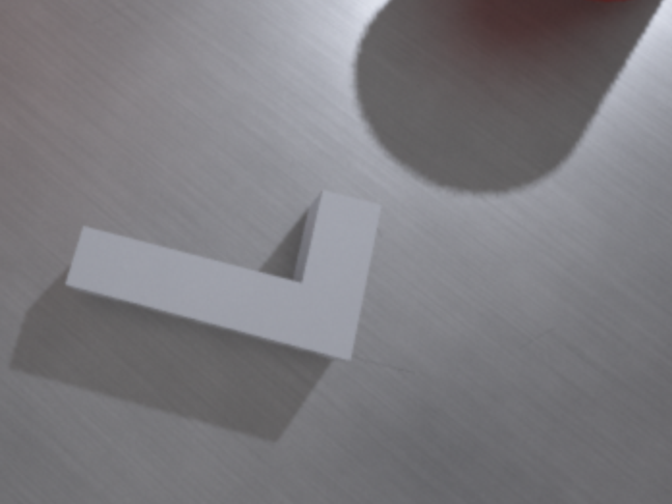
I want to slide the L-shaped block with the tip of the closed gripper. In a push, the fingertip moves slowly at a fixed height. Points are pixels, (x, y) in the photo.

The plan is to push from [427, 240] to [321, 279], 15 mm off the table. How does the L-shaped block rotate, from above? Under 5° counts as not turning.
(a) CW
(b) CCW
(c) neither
c
